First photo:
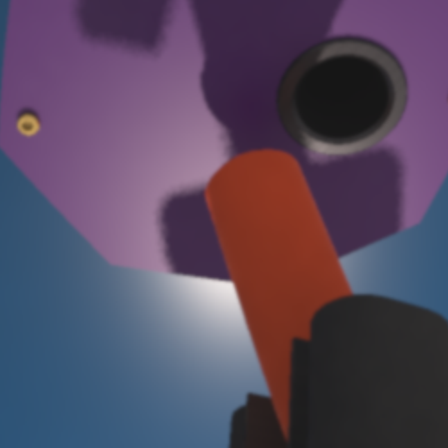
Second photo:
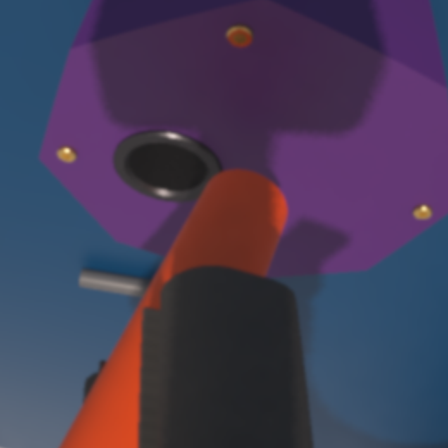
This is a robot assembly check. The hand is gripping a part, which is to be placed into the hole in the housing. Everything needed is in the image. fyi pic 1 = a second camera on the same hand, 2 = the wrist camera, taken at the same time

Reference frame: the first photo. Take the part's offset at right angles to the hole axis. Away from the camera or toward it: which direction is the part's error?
Away from the camera.
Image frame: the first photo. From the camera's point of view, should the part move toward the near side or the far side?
Toward the near side.
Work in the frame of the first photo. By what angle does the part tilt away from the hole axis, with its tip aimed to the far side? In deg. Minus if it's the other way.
-19
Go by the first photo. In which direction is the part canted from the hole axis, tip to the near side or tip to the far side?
Near side
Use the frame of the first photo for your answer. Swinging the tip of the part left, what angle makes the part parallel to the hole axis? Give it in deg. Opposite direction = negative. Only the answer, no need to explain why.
-9
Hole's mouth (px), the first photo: (343, 101)
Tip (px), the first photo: (250, 177)
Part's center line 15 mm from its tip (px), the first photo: (276, 247)
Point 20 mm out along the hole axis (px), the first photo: (364, 161)
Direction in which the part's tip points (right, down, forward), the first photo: [-0.36, -0.83, 0.42]
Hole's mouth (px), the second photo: (166, 171)
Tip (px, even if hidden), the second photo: (247, 201)
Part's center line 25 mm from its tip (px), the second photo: (206, 288)
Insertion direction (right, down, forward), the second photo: [0.13, -0.85, 0.51]
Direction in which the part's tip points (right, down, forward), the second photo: [0.32, -0.62, 0.72]
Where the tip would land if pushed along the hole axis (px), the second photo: (251, 159)
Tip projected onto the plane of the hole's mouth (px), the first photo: (248, 144)
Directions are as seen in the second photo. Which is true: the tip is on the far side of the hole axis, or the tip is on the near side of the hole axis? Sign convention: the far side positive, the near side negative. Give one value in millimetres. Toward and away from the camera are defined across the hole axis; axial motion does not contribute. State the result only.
-8.8
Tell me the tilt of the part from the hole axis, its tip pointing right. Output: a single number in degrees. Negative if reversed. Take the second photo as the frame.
+13
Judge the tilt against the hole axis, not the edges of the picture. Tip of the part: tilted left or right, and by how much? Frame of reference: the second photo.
Right by 13°
